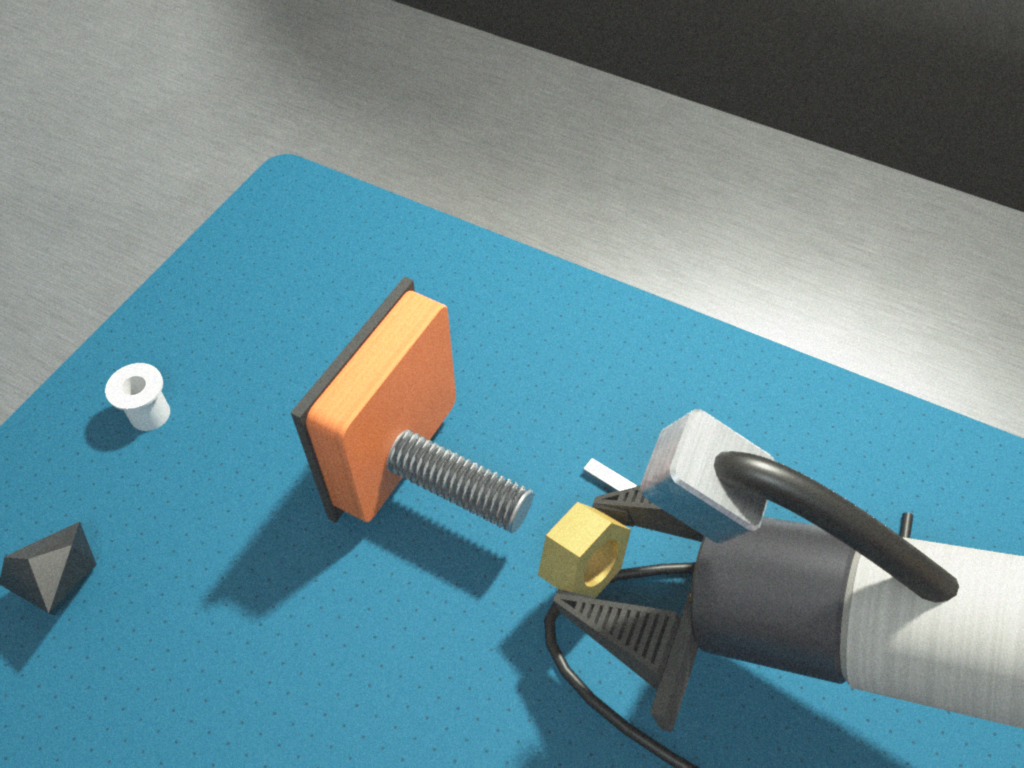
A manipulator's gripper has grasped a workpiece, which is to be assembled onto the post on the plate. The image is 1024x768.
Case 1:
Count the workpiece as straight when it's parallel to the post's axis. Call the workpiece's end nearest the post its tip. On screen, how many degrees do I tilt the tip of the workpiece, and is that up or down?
5.5°, down

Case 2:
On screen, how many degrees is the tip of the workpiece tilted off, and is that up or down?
5.5°, up

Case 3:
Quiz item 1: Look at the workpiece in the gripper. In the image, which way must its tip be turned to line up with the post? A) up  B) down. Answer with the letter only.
B

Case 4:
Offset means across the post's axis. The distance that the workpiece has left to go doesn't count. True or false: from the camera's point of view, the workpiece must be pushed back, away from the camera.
True

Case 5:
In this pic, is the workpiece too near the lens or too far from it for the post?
Too near

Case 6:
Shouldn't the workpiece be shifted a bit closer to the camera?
No

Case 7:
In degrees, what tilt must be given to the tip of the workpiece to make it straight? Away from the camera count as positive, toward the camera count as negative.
-17.7°

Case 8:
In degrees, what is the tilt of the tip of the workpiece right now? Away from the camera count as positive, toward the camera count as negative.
+17.7°

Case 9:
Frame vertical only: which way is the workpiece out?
Toward the bottom
